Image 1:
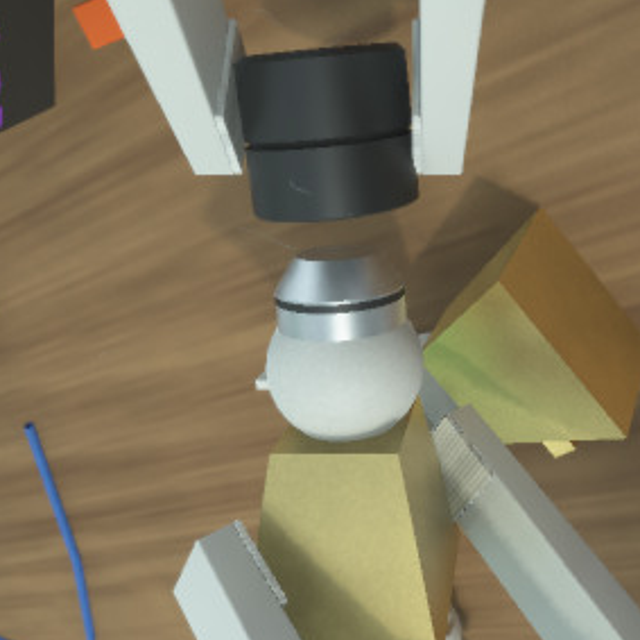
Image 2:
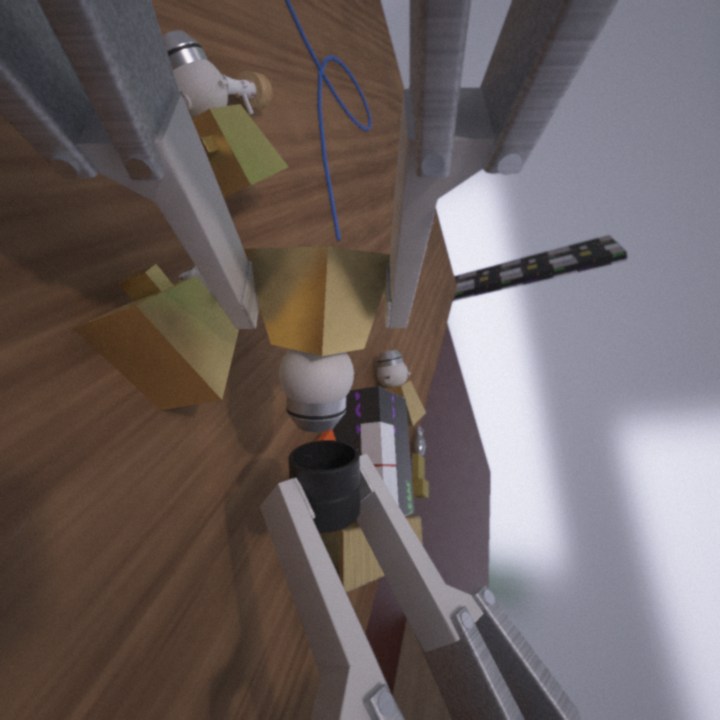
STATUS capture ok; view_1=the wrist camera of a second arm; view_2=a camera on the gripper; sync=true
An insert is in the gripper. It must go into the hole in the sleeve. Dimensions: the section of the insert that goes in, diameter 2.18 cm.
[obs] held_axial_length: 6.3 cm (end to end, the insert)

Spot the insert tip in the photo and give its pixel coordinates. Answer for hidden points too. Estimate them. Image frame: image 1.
(337, 252)
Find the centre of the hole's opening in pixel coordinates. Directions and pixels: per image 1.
(337, 205)
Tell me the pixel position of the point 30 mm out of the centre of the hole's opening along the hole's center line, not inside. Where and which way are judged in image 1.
(358, 384)
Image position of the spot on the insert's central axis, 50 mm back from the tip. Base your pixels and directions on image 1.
(357, 526)
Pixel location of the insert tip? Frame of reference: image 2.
(315, 424)
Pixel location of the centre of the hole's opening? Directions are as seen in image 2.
(324, 454)
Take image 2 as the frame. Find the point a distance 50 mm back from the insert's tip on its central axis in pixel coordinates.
(318, 289)
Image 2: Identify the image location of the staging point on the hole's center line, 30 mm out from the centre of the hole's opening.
(321, 375)
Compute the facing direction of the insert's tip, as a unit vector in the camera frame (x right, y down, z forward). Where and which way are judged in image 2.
[-0.04, 0.98, 0.21]
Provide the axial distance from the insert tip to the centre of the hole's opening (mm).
9.0 mm
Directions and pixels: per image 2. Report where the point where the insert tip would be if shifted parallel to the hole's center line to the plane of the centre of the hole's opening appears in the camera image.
(316, 446)
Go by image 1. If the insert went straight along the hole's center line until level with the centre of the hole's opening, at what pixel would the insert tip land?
(330, 199)
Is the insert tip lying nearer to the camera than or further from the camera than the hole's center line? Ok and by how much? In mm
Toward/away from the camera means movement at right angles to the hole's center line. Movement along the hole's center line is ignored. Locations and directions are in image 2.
further, 6.7 mm
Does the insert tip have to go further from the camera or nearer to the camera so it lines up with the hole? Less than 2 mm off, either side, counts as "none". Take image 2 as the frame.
nearer
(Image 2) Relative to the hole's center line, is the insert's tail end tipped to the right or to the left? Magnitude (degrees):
right, 3°
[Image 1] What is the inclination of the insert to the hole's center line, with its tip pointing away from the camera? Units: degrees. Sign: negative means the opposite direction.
1
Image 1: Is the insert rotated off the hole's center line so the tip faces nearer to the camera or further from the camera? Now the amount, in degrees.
further, 1°
